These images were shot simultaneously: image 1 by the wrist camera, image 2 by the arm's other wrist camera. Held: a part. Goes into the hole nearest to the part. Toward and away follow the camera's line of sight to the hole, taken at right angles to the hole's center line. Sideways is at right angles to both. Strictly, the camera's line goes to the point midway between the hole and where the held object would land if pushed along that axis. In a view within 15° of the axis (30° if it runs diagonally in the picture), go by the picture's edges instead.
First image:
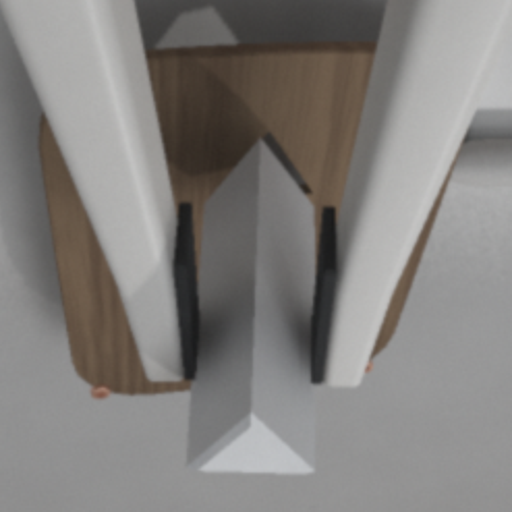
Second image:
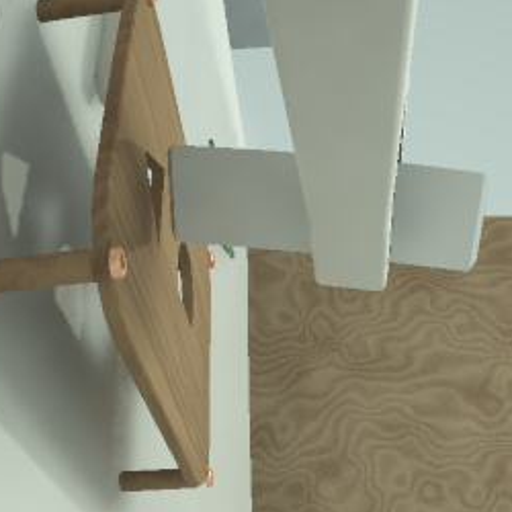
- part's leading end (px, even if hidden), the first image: [259, 179]
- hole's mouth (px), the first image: [263, 175]
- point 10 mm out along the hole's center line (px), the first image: [273, 216]
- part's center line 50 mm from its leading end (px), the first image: [251, 427]
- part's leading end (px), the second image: [176, 181]
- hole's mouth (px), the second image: [156, 189]
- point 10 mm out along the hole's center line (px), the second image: [209, 184]
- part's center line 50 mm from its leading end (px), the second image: [453, 207]
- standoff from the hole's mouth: 4.5 mm
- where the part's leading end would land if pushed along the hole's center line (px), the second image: [152, 183]
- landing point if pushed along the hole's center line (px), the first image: [255, 161]

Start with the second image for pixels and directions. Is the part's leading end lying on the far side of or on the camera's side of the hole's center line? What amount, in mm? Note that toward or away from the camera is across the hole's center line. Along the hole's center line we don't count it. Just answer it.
camera's side, 4.0 mm

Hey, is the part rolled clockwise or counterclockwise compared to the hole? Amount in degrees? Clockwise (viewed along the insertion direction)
counterclockwise, 3.9°

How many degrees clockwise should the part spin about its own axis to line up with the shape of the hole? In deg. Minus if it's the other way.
3.9

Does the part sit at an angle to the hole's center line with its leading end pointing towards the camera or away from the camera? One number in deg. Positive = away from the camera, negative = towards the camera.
7.2

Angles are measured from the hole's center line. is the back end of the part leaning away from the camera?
no

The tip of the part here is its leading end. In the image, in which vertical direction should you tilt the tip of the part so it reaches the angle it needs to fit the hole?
Down

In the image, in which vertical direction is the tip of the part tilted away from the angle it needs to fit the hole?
Up

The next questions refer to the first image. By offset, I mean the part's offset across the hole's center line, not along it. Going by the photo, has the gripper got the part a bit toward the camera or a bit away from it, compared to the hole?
A bit toward the camera, 4.1 mm.

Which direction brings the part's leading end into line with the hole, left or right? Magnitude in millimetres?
right, 0.8 mm

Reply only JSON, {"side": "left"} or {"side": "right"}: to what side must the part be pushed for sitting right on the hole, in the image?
{"side": "right"}
